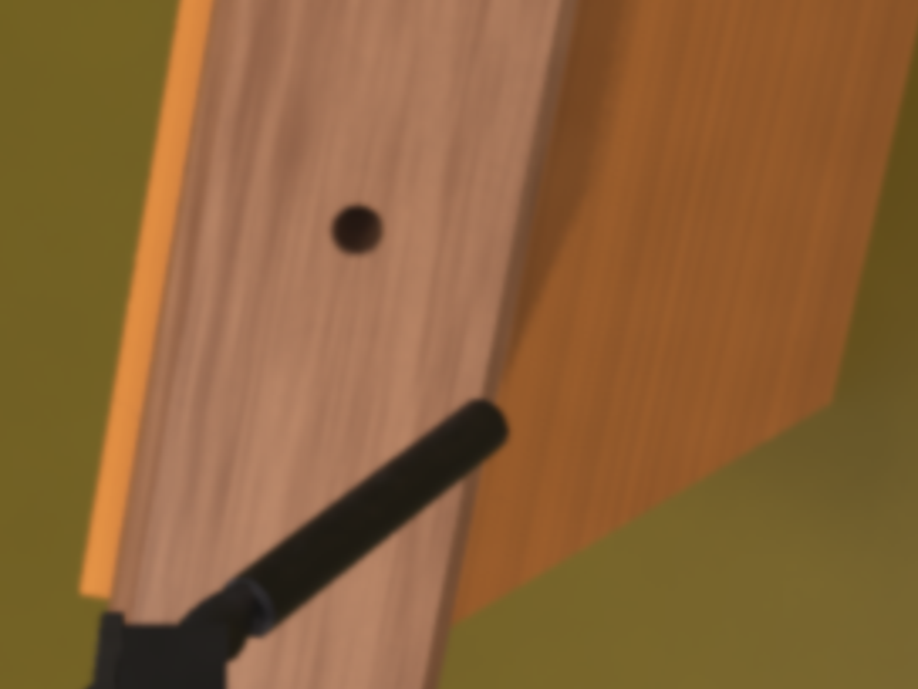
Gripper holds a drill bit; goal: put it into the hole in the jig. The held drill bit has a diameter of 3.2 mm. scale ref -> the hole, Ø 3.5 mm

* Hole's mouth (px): [358, 230]
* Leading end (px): [486, 422]
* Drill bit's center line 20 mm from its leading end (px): [289, 575]
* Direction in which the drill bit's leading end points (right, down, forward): [0.58, -0.20, 0.79]
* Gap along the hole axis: 33.0 mm
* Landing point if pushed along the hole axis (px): [445, 228]
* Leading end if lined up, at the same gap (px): [378, 424]
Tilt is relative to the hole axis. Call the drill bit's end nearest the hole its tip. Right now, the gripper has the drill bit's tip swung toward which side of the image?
Right
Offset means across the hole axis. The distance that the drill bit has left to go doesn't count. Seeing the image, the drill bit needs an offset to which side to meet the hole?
The left
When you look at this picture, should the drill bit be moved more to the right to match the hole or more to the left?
left
